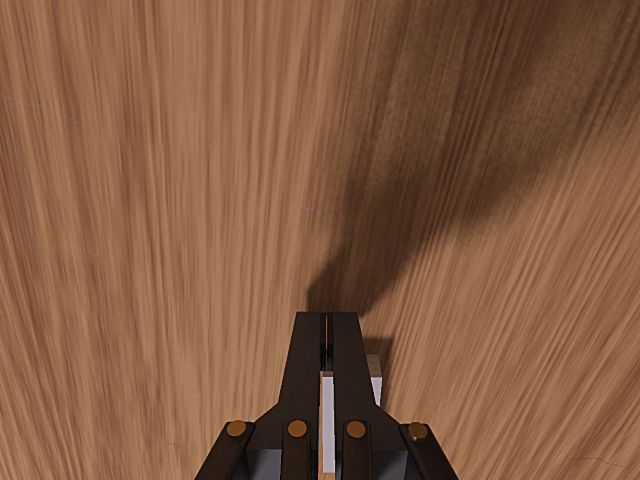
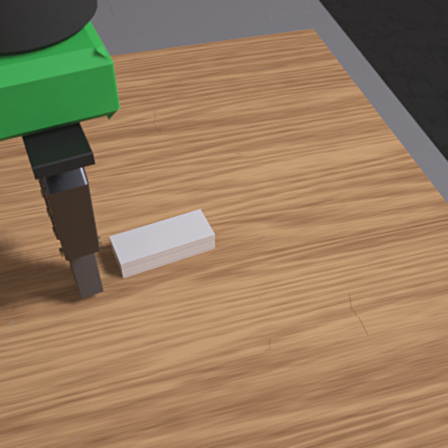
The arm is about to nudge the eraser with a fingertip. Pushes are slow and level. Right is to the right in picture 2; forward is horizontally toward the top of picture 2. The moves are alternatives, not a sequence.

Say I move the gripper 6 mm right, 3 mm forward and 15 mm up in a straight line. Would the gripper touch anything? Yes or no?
No

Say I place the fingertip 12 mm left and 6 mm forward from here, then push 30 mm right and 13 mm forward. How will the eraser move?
It slides along with almost no turn.

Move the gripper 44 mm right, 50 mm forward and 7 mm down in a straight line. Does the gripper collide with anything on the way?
Yes

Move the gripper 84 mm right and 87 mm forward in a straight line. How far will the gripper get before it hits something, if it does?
About 15 mm

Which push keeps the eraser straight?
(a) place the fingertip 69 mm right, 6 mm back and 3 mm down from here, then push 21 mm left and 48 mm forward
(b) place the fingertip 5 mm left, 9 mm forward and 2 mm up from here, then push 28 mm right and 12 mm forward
(b)

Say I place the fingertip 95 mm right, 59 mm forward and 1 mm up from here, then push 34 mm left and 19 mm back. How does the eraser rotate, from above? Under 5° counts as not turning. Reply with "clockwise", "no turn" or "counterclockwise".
no turn

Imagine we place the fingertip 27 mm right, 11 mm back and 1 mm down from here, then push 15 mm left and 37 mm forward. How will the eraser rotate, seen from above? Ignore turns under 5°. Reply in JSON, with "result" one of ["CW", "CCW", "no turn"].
{"result": "CW"}

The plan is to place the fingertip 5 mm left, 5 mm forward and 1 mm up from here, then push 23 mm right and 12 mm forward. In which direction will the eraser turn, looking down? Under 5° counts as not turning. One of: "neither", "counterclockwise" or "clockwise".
neither

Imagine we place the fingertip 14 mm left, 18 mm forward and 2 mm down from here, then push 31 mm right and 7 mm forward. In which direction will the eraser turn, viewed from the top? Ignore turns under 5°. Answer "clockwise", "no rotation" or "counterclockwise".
no rotation
